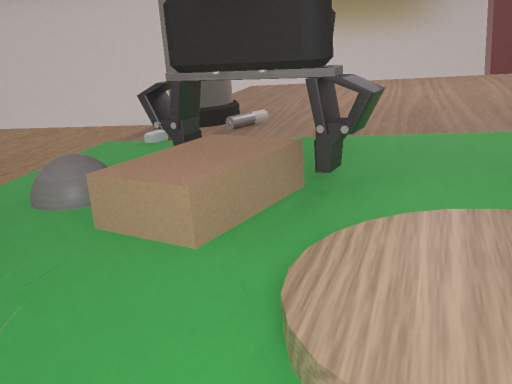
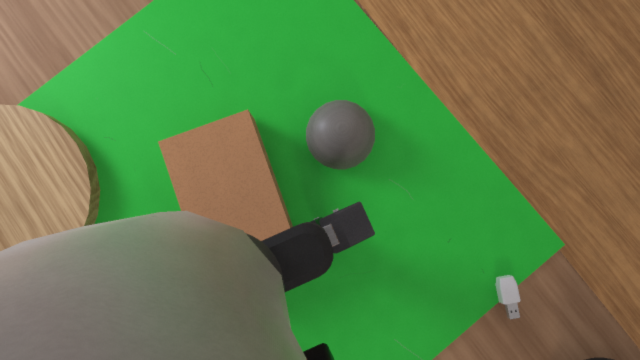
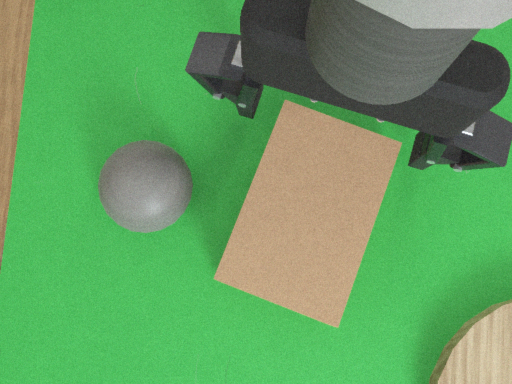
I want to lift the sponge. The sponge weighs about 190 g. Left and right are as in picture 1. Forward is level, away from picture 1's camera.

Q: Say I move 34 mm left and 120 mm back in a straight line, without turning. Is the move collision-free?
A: No
